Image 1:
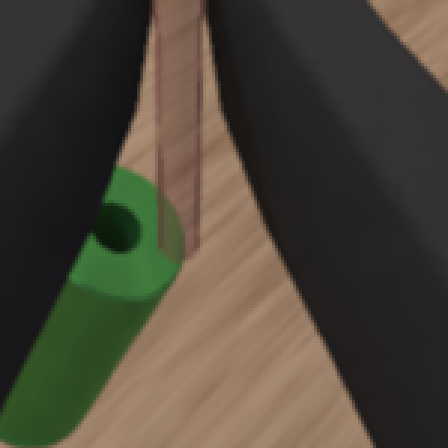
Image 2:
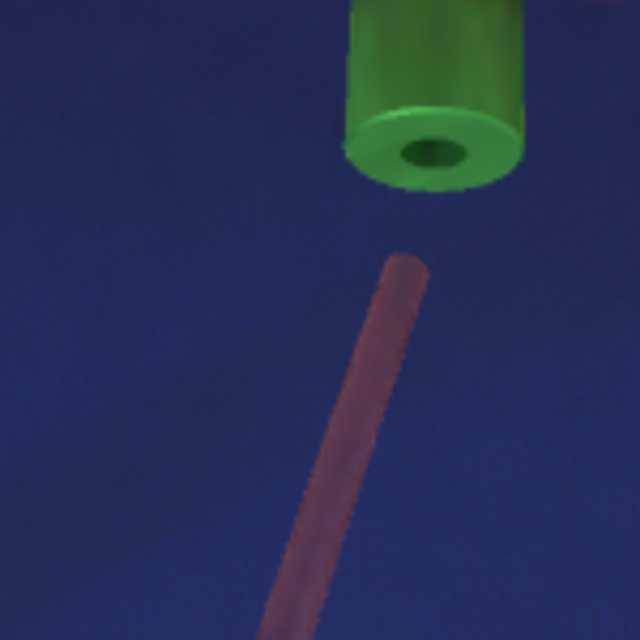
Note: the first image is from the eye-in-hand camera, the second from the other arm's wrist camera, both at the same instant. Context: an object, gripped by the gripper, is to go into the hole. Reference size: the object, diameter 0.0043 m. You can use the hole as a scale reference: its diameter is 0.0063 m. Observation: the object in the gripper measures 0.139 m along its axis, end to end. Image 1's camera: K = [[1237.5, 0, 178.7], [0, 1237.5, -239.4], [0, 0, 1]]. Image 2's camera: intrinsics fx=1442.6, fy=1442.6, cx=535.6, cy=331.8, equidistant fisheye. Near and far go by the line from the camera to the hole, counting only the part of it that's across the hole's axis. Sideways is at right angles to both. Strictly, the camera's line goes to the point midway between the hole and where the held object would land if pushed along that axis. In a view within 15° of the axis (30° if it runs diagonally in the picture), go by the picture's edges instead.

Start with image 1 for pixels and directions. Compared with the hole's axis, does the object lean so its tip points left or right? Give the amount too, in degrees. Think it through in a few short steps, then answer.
Tip at [179, 243]
30 mm back along its center line: [179, 44]
If it were straight, that would be at [299, 56]
The difference has a component of 108.1 px left
At about 11.3 px/mm, that's 108.1 / 11.3 = 9.6 mm
Its rear end leans asin(9.6 / 30) = 19° that way, so its tip points right
Answer: Right, 19°
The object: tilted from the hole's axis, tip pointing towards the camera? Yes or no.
No
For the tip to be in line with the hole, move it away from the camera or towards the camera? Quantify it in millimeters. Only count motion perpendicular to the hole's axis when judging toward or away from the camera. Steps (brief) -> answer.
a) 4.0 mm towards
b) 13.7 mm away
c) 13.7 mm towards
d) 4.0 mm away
Image 1: tip at [179, 243], hole at [115, 227]
Image 2: tip at [407, 268], hole at [434, 154]
Let g be the gap along the axis, d the offset away from image 1's camera, and s the offset to the right in image 1
s ≈ 6.5 mm
In image 1 it looks 2.1 mm out along the axis: 0.62 g + 0.78 d - 0.03 s = 2.1
In image 2 it looks 11.0 mm out along the axis: 0.89 g - 0.1 d + 0.44 s = 11.0
Solving: g = 8.7 mm, d = -4.0 mm
Answer: d
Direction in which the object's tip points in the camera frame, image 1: [0.00, 0.82, 0.58]
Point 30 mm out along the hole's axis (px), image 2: [431, 464]
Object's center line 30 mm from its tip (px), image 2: [317, 535]
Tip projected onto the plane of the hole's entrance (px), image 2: [409, 187]
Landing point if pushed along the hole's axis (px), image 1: [149, 288]
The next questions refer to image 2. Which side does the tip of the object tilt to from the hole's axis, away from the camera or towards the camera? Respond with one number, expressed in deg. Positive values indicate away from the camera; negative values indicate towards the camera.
16
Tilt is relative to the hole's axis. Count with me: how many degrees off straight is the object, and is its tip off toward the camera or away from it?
16 degrees, away from the camera.
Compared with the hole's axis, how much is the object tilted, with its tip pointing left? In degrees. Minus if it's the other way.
-14
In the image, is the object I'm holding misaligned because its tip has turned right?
Yes
